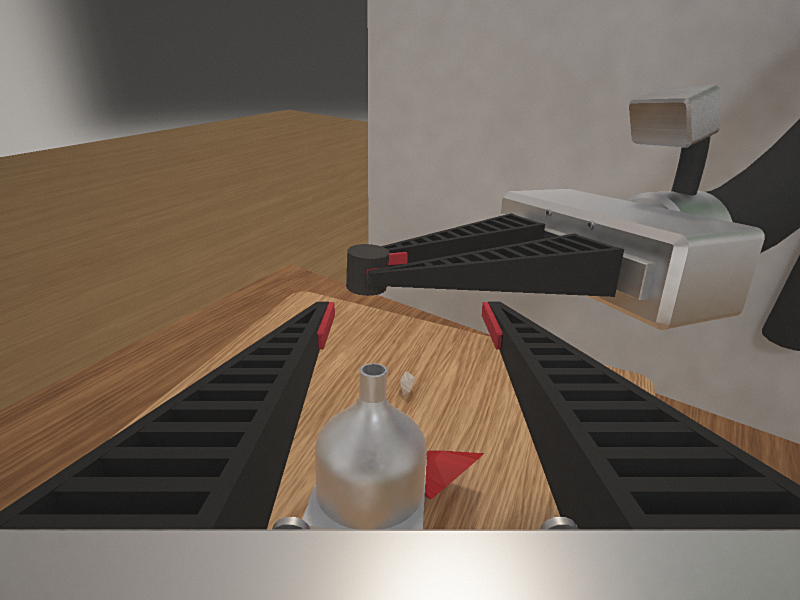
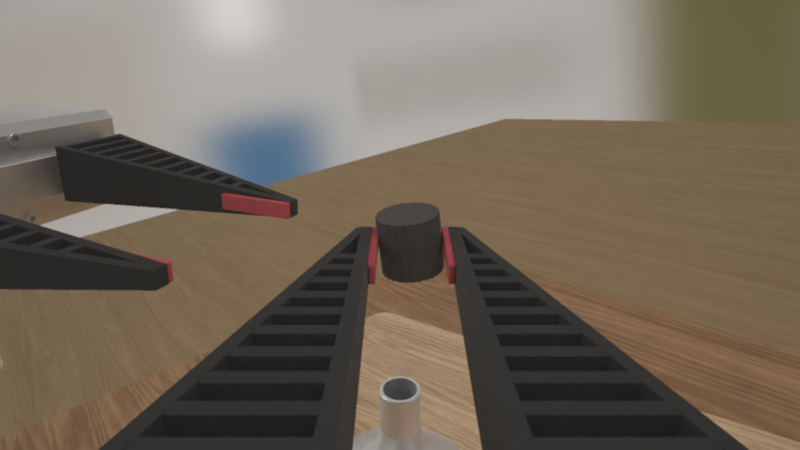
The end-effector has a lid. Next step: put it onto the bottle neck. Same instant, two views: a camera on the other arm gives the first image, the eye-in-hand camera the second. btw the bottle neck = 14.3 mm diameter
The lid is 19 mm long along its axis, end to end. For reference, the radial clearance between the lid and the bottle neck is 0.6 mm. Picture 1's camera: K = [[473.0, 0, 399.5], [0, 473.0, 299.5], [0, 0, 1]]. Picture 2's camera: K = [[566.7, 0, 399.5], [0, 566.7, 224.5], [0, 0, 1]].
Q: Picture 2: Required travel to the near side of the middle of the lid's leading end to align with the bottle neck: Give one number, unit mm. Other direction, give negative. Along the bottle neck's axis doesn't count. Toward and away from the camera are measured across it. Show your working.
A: Picture 2: leading end at (413, 268), bottle neck at (400, 388)
Picture 1: leading end at (366, 287), bottle neck at (373, 369)
Let g be the gap along the axis, d the offset away from picture 2's camera, and s the offset to the right in picture 2
s ≈ 4.1 mm
In picture 2 it looks 36.6 mm out along the axis: 0.78 g + 0.62 d - 0.01 s = 36.6
In picture 1 it looks -4.7 mm across the axis (right is positive): -0.94 d - 0.33 s = -4.7
Solving: g = 44.1 mm, d = 3.6 mm
Answer: 3.6
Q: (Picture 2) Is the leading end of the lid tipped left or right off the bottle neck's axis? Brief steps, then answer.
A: Leading end at (413, 268)
10 mm back along its center line: (409, 239)
If it were straight, that would be at (413, 239)
The difference has a component of 3.3 px left
At about 3.24 px/mm, that's 3.3 / 3.24 = 1.0 mm
Its back end leans asin(1.0 / 10) = 6° that way, so its leading end points right
Answer: right
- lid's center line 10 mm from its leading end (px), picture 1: (367, 267)
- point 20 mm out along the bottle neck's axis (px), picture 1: (374, 334)
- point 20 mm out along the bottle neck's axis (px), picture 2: (399, 338)
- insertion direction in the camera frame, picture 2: [0.00, 0.93, 0.38]
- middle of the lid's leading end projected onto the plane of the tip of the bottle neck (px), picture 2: (412, 382)
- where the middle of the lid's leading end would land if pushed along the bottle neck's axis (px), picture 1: (364, 366)
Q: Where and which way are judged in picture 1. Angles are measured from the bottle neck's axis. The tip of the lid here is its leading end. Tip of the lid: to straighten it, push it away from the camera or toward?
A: Toward
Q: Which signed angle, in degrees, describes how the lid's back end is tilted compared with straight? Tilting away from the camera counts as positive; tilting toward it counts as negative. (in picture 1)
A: -6°
